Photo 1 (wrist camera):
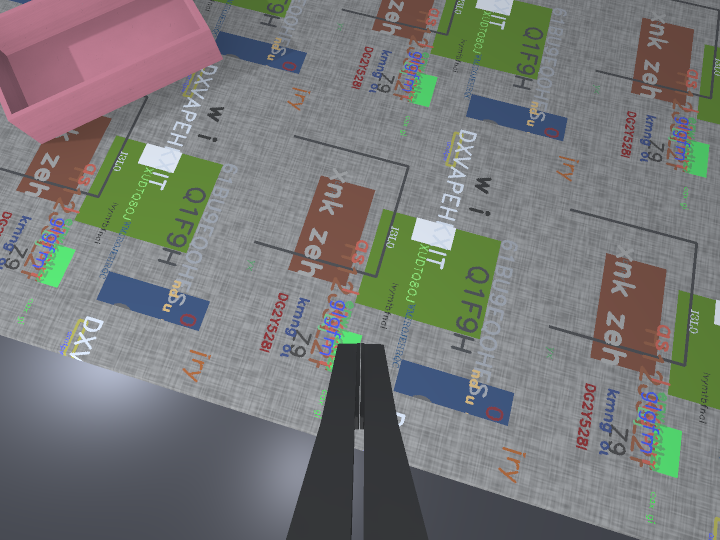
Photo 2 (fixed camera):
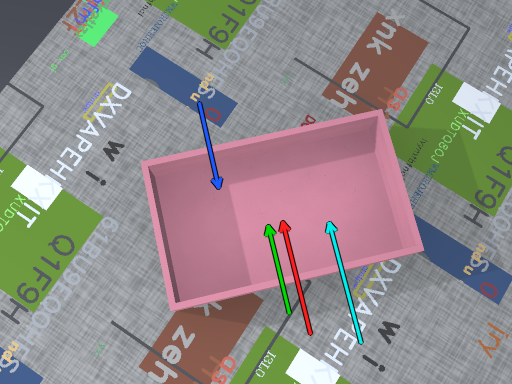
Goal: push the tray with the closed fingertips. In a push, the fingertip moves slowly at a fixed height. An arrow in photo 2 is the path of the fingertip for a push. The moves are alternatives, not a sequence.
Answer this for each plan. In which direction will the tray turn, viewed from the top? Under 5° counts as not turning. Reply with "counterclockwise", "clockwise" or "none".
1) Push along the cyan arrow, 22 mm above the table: counterclockwise
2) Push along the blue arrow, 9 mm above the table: counterclockwise
